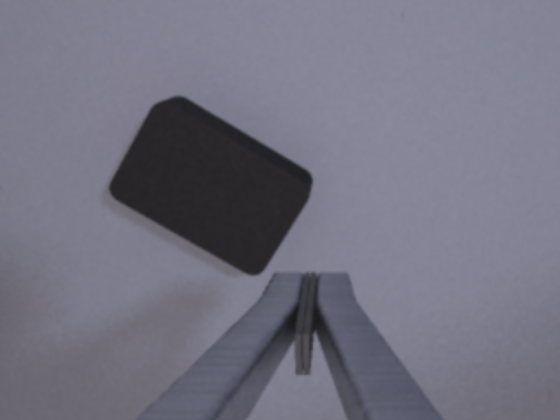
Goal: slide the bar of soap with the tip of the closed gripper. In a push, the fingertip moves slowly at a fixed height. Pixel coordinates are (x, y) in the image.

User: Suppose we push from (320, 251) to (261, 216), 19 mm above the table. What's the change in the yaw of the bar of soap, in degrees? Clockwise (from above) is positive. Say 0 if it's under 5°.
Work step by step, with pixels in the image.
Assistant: In the image, it goes mostly left.
The center of mass is at (215, 184). Projected to the push's height, it's at (211, 188).
The push's line passes through the center of mass.
Pushing left, through the center of mass, slides it with almost no turn.
Answer: 0
